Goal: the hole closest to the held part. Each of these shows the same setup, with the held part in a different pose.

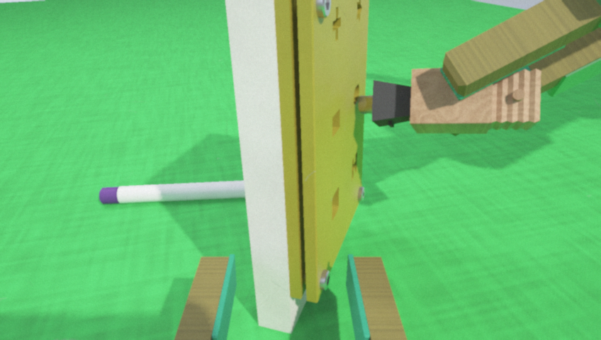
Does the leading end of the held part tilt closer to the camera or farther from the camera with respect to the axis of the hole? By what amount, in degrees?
2° farther
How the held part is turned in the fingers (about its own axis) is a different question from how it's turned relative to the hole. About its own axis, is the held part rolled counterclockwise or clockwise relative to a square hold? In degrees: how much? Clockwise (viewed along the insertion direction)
11° counterclockwise
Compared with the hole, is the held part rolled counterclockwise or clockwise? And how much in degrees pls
29° clockwise
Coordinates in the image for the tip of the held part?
(360,104)
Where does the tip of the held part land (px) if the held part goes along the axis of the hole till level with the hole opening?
(356,104)
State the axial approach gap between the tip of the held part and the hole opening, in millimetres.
1.7

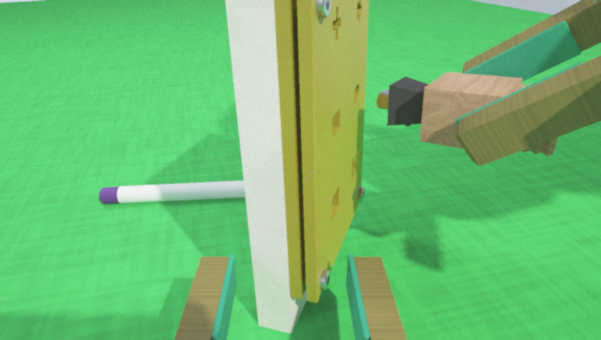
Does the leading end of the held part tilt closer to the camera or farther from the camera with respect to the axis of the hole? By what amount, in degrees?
13° farther
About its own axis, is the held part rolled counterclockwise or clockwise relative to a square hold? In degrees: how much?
13° clockwise
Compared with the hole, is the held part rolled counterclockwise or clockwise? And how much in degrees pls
3° clockwise
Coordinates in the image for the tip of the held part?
(381,98)
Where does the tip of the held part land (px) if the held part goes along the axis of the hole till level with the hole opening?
(357,97)
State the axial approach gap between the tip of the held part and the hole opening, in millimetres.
9.0

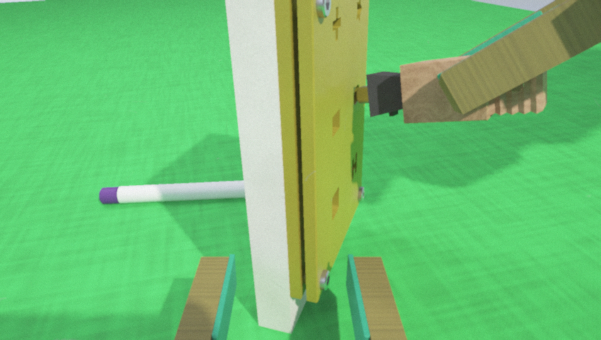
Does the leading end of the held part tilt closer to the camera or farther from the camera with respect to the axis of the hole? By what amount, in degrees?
14° farther
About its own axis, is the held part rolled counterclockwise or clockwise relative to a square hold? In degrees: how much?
1° clockwise
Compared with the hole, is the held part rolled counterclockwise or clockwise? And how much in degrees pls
10° clockwise
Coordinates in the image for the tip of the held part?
(362,94)
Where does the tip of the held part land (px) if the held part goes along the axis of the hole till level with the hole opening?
(355,94)
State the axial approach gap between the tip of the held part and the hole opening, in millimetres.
2.5

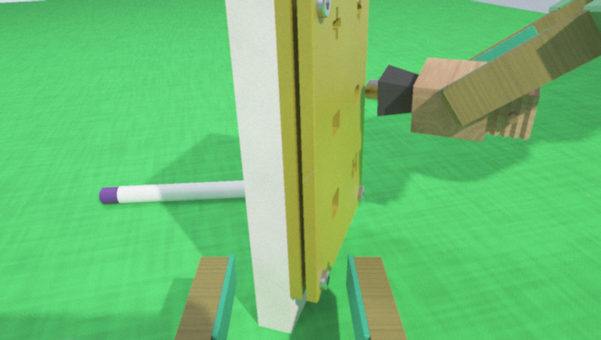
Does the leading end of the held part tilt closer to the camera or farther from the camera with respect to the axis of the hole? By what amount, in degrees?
5° farther
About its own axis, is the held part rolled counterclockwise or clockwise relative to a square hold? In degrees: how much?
16° counterclockwise
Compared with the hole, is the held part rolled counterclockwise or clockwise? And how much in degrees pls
9° counterclockwise
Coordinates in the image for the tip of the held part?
(368,88)
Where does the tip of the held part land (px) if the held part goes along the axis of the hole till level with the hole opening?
(362,88)
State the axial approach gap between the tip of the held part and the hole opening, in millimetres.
2.4

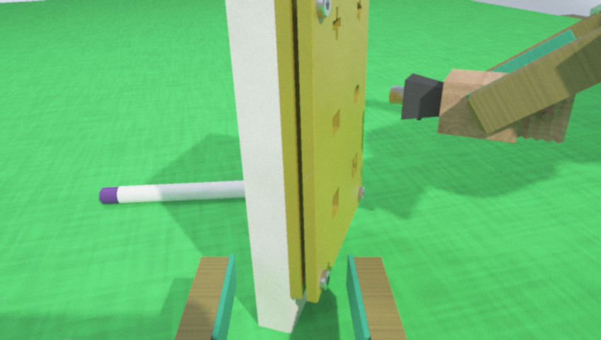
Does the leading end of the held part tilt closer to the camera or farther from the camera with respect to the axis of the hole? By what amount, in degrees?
5° farther
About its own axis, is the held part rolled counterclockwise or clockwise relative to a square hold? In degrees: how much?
0°
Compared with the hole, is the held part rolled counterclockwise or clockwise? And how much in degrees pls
5° clockwise
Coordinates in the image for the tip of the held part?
(391,94)
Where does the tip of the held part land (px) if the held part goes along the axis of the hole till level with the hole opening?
(360,92)
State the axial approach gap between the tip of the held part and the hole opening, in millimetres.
11.8

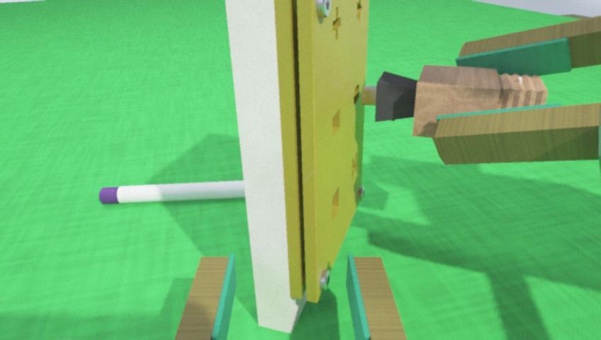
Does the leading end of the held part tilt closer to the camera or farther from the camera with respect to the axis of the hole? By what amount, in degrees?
0°
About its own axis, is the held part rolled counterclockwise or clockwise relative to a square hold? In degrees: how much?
23° clockwise
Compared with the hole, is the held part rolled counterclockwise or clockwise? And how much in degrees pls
0°
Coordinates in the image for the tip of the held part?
(363,95)
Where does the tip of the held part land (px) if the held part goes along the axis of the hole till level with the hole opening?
(356,94)
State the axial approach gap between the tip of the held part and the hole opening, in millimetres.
2.7

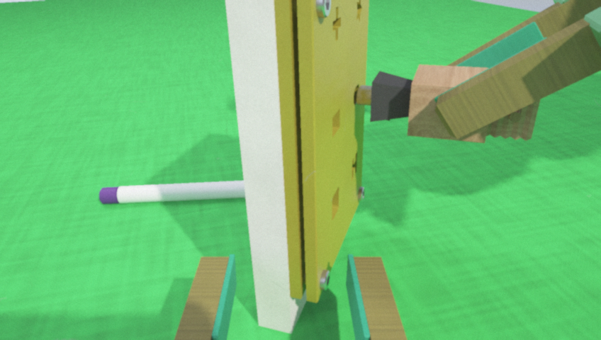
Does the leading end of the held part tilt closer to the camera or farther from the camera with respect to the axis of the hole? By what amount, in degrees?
0°
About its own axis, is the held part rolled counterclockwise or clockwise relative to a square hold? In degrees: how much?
0°
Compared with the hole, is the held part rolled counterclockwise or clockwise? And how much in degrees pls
0°
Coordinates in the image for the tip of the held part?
(359,94)
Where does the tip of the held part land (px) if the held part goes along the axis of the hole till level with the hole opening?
(356,94)
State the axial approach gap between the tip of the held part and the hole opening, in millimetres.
1.0

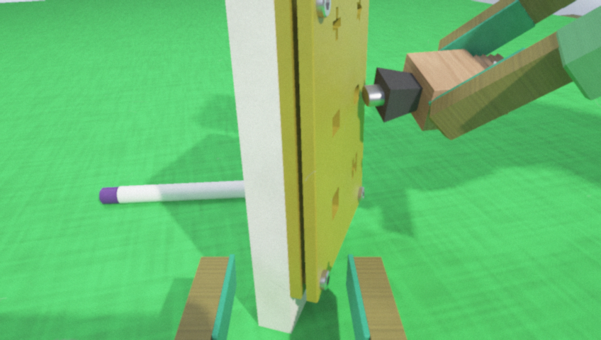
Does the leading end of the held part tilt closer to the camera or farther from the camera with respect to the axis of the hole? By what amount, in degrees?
29° closer
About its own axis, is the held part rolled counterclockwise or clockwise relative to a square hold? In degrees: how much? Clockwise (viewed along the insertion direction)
2° clockwise
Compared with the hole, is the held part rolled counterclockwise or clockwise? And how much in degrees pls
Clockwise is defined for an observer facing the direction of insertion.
17° counterclockwise
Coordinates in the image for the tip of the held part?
(365,96)
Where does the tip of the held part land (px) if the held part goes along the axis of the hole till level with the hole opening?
(357,95)
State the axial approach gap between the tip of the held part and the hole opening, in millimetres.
2.9
